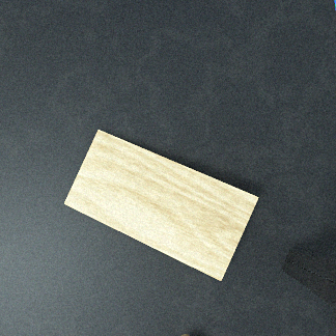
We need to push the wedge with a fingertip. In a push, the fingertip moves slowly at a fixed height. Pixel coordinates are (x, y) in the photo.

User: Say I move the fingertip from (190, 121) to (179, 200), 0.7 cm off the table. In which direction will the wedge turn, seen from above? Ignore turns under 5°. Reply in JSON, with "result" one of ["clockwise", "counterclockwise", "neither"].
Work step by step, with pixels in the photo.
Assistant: In the photo, it goes mostly down.
The center of mass is at (175, 209).
The push's line passes through the center of mass.
Pushing down, through the center of mass, slides it with almost no turn.
Answer: {"result": "neither"}
